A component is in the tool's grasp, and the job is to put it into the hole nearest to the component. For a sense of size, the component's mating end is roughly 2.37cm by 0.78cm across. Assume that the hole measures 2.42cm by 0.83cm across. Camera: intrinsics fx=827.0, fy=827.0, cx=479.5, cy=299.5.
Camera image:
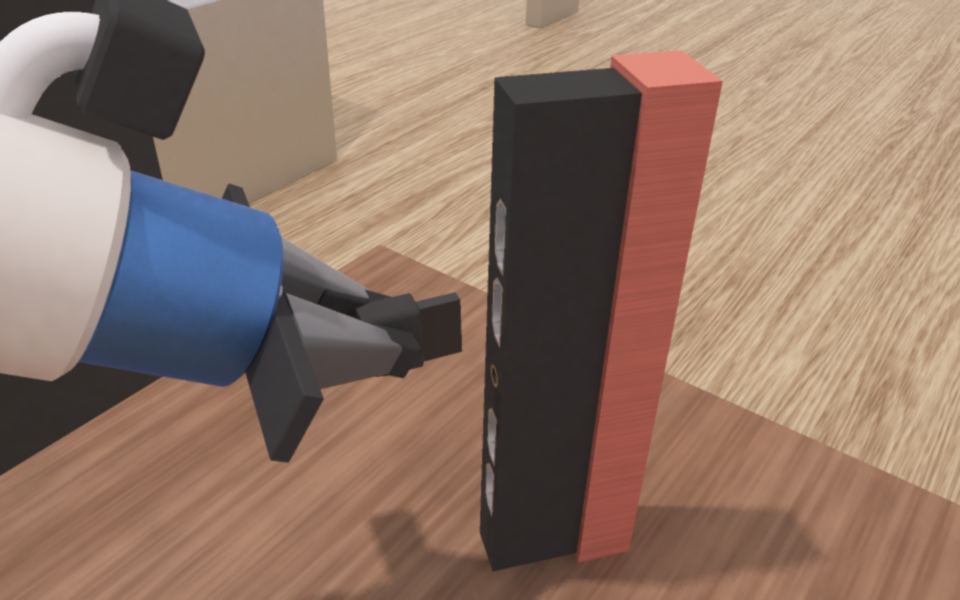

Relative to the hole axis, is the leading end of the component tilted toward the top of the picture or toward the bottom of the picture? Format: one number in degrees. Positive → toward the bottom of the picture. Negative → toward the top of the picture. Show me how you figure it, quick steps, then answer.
Leading end at (457, 319)
10 mm back along its center line: (431, 326)
If it were straight, that would be at (430, 323)
The difference has a component of 2.7 px toward the bottom of the picture
At about 2.82 px/mm, that's 2.7 / 2.82 = 1.0 mm
Its back end leans asin(1.0 / 10) = 6° that way, so its leading end points toward the top of the picture
Final answer: -6

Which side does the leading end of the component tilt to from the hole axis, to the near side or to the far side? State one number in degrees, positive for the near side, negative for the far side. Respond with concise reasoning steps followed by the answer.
If it were straight, the component would be seen about 79° from end-on
It's seen about 75° from end-on
Its back end leans 79 - 75 = 4° to the near side, so its leading end points to the far side
Final answer: -4

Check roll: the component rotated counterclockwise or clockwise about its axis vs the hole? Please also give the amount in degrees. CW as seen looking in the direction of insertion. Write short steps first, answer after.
Across its leading end, its midline runs from (456, 293) to (458, 345)
Matched to the hole, that would run from (456, 293) to (458, 345)
So it's rolled about 0°
Final answer: 0°

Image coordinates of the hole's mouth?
(497, 309)

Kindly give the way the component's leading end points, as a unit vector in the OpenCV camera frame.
[0.93, -0.23, 0.29]

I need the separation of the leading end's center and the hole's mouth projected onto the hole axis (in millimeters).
14.5 mm

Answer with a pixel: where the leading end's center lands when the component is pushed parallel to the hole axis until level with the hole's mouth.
(496, 314)
